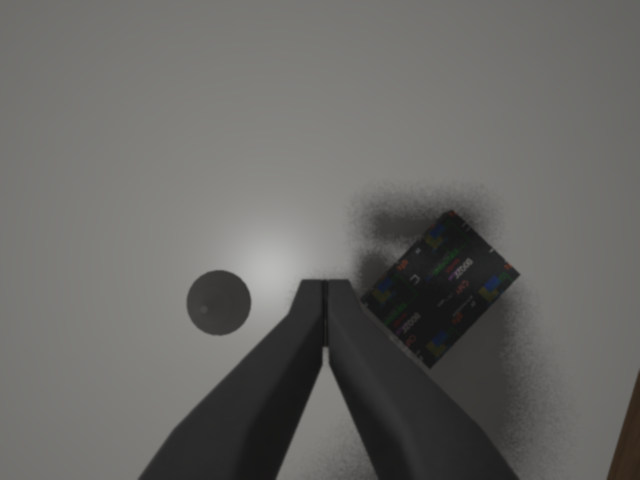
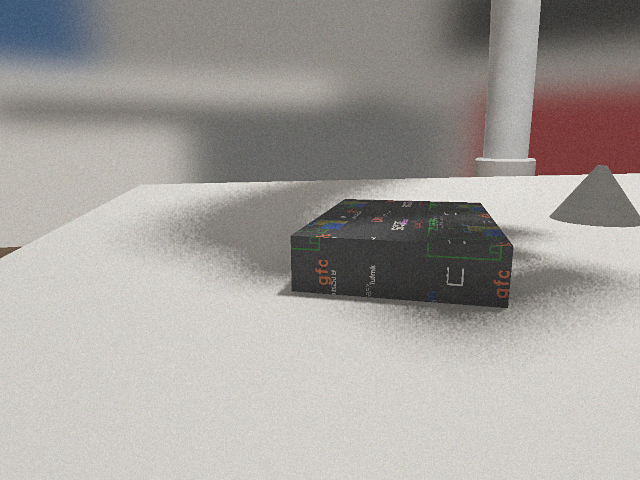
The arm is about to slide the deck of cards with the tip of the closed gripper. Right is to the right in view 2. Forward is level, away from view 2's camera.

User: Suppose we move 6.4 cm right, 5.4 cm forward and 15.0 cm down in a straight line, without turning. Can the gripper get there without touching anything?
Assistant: No
